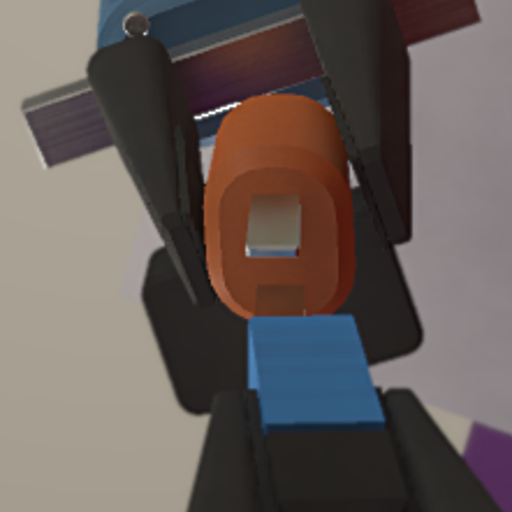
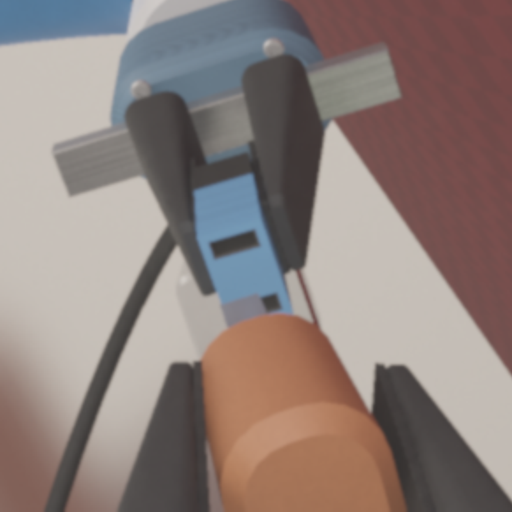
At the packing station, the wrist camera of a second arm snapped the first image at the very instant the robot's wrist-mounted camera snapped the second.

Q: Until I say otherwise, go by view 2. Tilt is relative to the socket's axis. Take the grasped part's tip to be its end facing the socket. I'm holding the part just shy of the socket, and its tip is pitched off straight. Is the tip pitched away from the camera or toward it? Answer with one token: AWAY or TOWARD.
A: AWAY
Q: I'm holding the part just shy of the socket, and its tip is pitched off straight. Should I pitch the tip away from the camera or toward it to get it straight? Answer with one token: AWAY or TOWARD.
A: TOWARD
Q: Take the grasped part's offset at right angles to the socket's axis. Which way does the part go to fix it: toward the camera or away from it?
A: Toward the camera, 3 mm.
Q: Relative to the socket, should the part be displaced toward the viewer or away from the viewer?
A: Toward the viewer
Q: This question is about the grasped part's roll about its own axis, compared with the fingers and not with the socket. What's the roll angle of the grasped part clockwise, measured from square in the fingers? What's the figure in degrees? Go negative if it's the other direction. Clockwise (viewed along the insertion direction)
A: -16
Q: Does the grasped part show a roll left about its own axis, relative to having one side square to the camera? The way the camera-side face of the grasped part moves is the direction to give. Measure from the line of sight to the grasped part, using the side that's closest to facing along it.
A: No
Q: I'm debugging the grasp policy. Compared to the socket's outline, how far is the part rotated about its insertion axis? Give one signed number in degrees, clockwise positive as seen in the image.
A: 3°
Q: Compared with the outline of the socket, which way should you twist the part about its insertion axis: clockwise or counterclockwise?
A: Twist it counterclockwise.
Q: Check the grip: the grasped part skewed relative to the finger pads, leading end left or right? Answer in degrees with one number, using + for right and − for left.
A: -6
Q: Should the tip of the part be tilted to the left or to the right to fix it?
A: The tip should be tilted to the right.
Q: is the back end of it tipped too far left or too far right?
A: right
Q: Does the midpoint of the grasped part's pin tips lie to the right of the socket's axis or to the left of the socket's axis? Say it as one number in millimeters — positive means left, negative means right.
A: 1
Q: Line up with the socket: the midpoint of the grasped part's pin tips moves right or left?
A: Right
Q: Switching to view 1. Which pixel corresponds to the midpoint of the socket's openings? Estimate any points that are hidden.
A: (299, 391)
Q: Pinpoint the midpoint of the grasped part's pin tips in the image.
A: (275, 302)
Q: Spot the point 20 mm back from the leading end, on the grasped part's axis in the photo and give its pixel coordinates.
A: (279, 228)
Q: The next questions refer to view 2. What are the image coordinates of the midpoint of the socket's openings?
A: (245, 276)
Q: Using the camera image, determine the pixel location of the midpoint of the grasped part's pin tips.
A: (250, 338)
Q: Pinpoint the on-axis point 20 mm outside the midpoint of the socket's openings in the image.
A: (256, 354)
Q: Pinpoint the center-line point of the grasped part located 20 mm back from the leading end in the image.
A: (279, 414)
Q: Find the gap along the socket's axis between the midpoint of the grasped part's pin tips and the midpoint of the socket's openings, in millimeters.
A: 12
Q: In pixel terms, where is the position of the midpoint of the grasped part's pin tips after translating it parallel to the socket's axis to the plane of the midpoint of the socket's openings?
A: (244, 294)
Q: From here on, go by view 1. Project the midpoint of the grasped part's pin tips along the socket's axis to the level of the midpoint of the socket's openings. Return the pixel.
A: (288, 367)
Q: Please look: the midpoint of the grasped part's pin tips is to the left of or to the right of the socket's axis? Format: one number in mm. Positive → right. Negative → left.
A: -1
